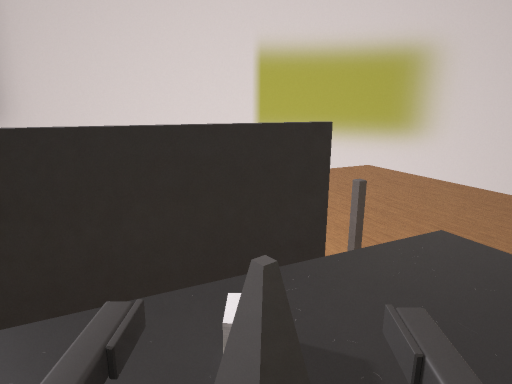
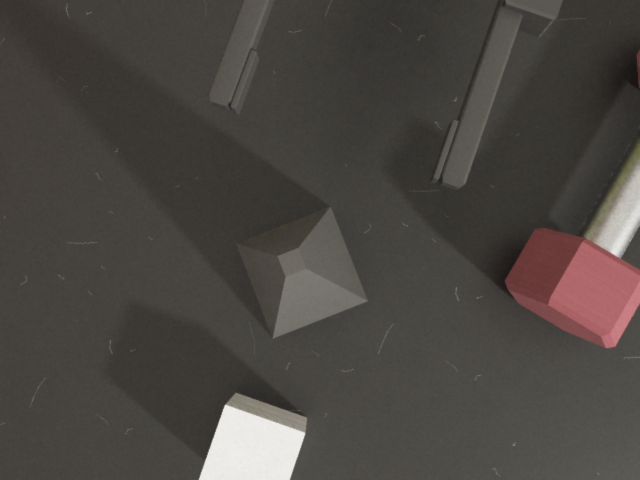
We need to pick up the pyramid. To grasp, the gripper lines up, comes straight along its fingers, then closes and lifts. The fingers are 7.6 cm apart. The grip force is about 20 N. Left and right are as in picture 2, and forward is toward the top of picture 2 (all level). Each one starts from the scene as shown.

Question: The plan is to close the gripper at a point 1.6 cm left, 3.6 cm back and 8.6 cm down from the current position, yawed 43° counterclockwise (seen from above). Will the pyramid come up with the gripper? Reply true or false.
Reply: true

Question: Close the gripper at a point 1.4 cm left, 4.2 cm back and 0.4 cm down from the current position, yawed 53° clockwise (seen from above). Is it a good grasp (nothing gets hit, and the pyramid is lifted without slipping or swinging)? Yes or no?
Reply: Yes

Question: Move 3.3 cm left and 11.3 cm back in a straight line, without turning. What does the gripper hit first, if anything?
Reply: Nothing

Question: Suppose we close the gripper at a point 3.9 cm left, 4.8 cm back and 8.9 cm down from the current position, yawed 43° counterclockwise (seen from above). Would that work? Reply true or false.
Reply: false

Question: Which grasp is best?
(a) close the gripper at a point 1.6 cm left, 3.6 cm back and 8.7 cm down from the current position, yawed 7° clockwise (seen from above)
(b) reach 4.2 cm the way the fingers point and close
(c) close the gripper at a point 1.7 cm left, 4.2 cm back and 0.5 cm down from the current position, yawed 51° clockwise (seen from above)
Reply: (c)

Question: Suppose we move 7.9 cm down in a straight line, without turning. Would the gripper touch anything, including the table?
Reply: No.
